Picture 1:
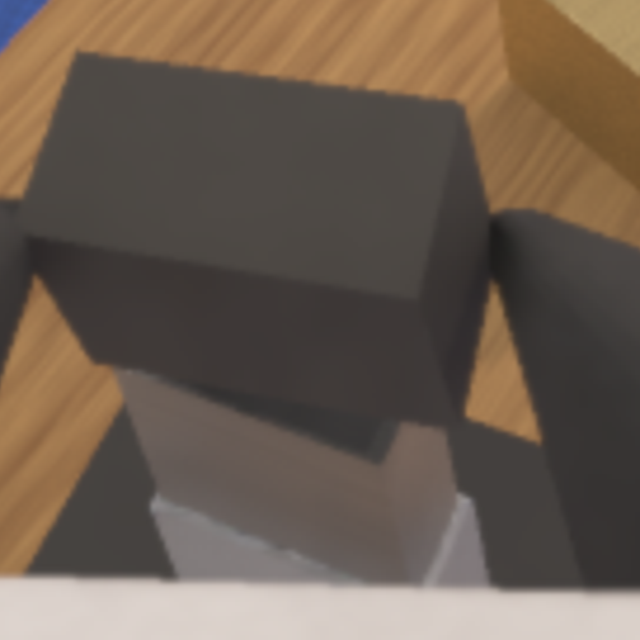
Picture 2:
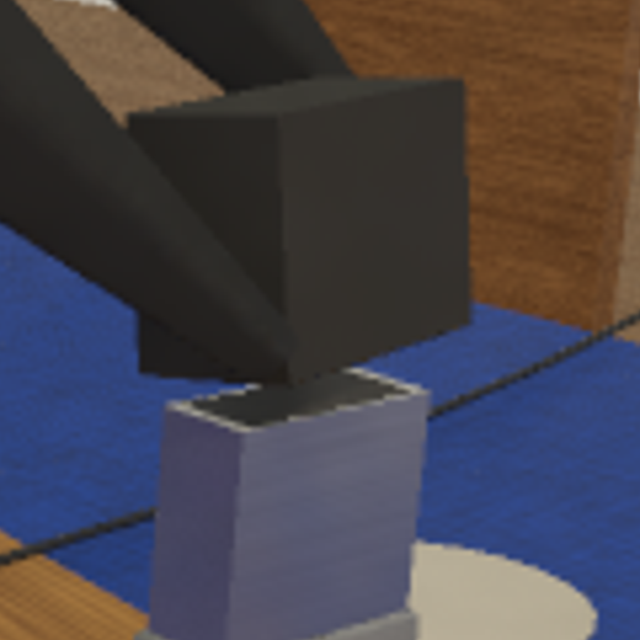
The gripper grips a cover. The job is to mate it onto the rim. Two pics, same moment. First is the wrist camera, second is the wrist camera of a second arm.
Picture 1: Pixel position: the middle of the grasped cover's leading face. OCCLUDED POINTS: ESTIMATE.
(295,307)
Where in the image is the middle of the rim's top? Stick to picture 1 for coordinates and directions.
(267,363)
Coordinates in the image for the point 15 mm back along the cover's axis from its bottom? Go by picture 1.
(260,226)
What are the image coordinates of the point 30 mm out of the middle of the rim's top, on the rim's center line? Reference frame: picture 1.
(206,155)
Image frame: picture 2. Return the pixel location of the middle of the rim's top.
(299,397)
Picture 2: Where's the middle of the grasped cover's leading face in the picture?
(310,350)
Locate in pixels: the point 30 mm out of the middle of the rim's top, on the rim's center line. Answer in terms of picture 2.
(326,100)
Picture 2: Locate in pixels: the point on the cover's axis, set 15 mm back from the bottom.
(303,198)
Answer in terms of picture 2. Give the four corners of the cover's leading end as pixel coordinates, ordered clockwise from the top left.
(138,376), (327,317), (472,325), (290,389)
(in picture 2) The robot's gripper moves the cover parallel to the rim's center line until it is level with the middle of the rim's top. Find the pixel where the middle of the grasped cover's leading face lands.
(305,408)
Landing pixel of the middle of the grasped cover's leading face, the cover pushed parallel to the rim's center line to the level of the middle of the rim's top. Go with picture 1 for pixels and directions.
(305,344)
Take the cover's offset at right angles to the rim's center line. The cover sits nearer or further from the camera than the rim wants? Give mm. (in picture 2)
Nearer, 3.7 mm.
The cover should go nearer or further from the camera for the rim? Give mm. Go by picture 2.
Further, 3.7 mm.
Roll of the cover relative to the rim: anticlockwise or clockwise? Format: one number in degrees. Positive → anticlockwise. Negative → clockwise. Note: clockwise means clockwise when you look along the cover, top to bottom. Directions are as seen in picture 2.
10
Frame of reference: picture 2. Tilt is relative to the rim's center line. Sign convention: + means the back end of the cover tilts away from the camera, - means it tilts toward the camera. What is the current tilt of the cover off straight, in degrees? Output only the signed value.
+4
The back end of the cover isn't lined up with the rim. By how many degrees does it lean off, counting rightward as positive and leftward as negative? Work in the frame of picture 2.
-7°
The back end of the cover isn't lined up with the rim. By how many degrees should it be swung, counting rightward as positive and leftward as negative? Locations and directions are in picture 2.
+7°
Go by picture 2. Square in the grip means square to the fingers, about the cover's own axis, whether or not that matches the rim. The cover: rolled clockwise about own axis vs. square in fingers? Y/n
yes
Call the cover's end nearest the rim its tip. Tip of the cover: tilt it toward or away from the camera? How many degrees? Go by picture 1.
Toward, 7°
